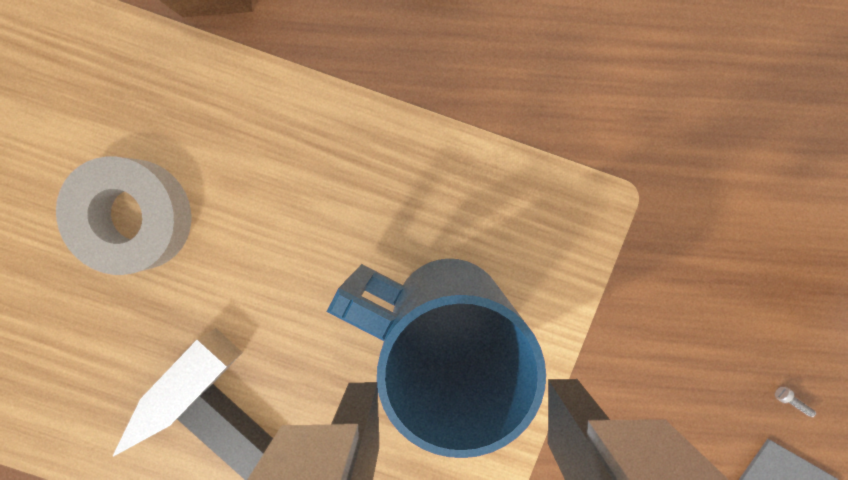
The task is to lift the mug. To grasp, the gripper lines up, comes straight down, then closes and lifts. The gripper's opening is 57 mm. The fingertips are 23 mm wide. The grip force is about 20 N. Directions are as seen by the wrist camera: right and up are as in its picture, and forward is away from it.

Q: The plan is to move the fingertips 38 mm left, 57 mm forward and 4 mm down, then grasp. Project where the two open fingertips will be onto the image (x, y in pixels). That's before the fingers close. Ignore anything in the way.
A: [310, 374] and [432, 372]

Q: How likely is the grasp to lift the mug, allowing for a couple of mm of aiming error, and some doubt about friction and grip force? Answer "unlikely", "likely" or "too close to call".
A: likely
